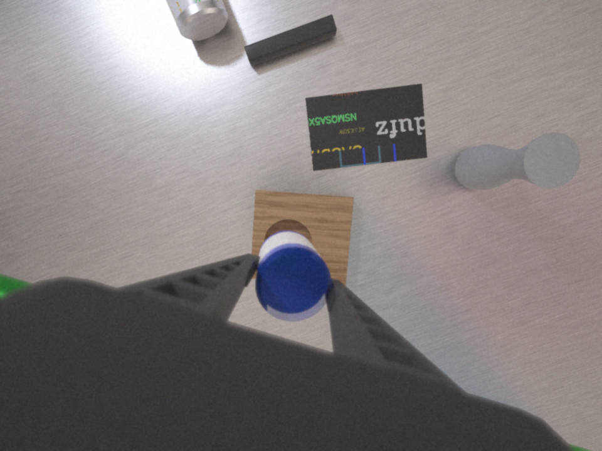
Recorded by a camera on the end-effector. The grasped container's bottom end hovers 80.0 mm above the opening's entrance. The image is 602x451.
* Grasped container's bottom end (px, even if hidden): (286, 257)
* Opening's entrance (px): (288, 243)
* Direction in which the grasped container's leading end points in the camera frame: [-0.07, -0.11, 0.99]
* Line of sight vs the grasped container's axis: 12°
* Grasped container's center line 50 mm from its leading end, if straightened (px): (280, 284)
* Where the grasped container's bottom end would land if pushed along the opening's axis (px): (291, 235)
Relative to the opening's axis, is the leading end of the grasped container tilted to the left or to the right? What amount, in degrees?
Left, 5°
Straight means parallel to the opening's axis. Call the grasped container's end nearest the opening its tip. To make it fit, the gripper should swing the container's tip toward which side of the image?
Right
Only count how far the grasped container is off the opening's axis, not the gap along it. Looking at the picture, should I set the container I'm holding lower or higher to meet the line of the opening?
lower
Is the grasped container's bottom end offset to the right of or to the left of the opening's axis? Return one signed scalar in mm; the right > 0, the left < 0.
2.8
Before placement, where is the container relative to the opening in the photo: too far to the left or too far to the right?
It's too far to the right.
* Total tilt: 5°
